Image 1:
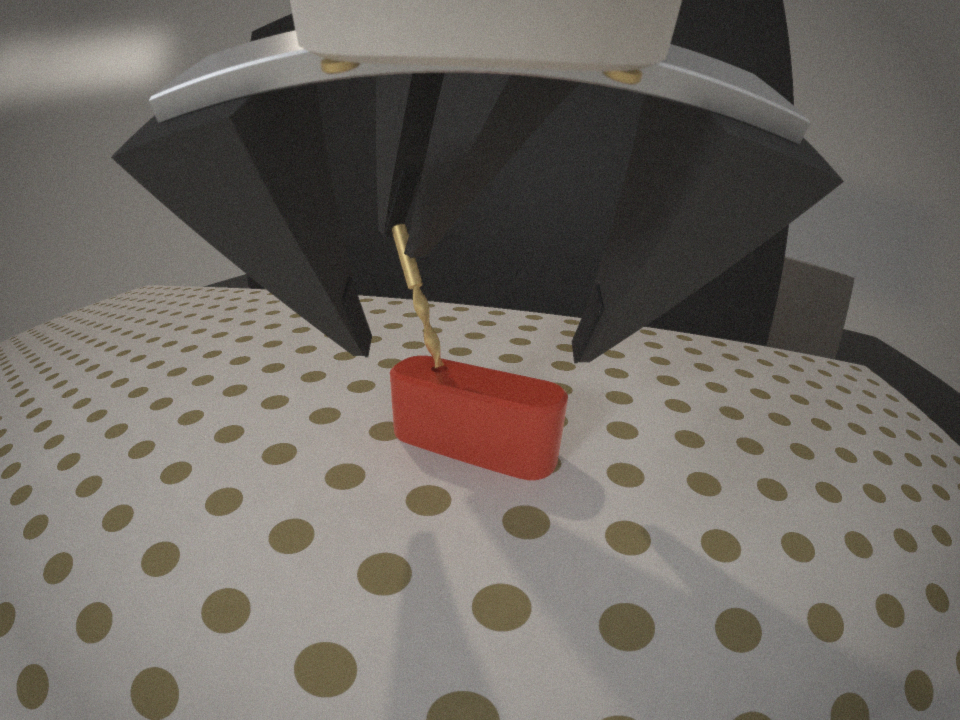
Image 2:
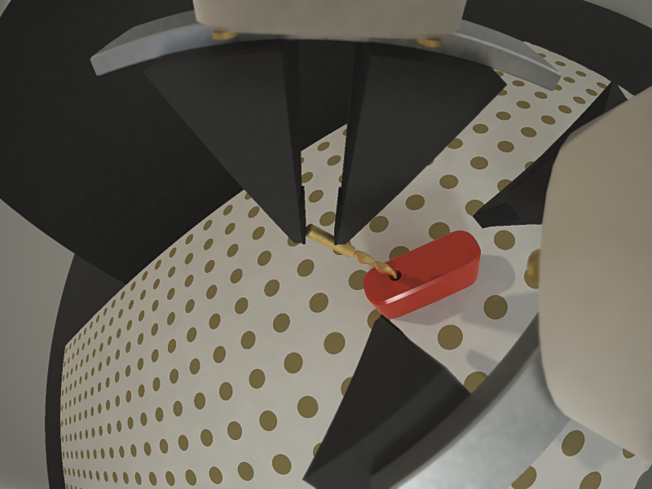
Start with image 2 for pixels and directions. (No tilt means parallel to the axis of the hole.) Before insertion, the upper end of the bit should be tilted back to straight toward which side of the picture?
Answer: Right
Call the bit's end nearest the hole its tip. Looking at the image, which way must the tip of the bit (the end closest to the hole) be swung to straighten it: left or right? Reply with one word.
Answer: left
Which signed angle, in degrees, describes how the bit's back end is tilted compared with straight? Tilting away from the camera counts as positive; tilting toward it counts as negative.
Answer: +12.2°
